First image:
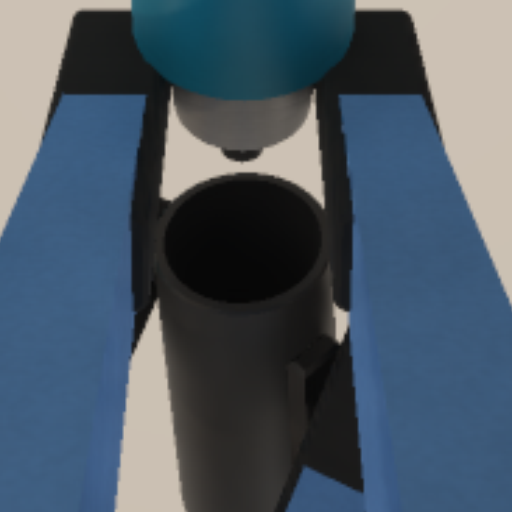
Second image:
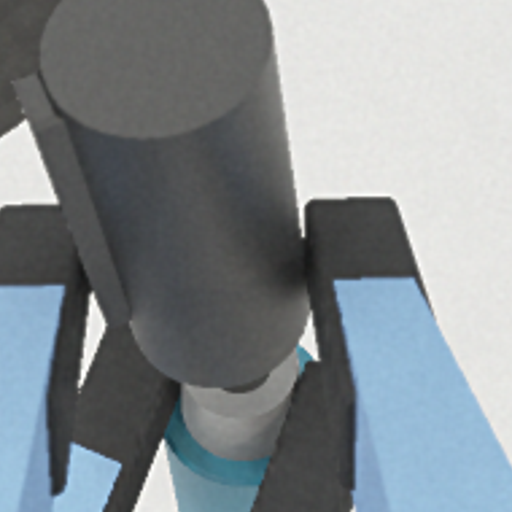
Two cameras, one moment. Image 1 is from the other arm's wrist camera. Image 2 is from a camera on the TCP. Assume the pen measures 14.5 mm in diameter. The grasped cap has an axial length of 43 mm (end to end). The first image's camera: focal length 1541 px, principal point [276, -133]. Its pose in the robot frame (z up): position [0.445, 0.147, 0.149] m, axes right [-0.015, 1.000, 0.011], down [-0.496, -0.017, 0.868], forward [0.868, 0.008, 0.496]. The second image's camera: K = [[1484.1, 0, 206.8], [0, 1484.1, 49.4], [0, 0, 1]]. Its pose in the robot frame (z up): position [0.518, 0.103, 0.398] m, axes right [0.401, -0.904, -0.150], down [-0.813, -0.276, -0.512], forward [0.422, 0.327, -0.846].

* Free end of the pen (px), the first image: [242, 145]
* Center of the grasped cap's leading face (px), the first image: [242, 238]
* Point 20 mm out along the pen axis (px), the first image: [240, 272]
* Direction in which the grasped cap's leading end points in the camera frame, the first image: [-0.03, -0.80, -0.59]
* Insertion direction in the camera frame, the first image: [0.02, -0.79, -0.62]
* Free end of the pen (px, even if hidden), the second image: [236, 336]
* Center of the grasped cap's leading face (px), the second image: [219, 305]
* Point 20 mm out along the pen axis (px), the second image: [227, 239]
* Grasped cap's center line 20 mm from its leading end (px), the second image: [194, 199]
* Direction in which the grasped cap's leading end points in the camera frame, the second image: [0.12, 0.61, 0.78]
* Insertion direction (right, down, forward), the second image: [0.06, 0.62, 0.78]
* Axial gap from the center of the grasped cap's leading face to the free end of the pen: 11.1 mm
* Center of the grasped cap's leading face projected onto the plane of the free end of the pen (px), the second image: [225, 355]
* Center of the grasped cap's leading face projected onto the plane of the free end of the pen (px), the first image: [243, 165]
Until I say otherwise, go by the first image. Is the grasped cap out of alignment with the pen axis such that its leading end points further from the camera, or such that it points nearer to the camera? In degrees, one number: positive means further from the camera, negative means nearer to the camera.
+2
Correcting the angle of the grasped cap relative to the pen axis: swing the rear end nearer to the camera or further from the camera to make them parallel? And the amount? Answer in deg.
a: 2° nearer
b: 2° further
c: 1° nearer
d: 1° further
b
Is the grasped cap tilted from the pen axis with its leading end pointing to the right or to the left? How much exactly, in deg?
Left, 3°
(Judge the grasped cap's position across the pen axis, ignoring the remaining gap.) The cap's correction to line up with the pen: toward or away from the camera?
Away
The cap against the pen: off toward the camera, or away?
toward the camera
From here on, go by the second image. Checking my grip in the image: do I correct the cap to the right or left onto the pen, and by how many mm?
Right, 1.4 mm
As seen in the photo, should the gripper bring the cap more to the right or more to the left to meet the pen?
It should bring it more to the right.
